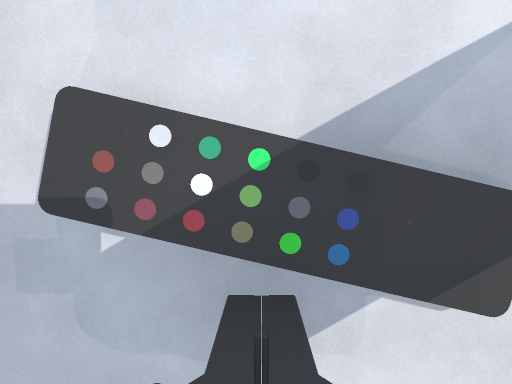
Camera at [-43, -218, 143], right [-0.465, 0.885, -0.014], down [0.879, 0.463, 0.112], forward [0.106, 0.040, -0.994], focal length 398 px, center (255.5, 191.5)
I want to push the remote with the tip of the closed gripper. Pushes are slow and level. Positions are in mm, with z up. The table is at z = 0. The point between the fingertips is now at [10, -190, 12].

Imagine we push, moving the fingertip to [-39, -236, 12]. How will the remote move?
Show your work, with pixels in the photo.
The push goes from [261, 323] to [205, 133].
In the photo, it goes mostly up.
The center of mass is at [285, 201].
The push's line passes left of the center of mass.
Pushing up, left of the center of mass, turns it clockwise.
Answer: It slides, and turns clockwise by about 25° (seen from above).
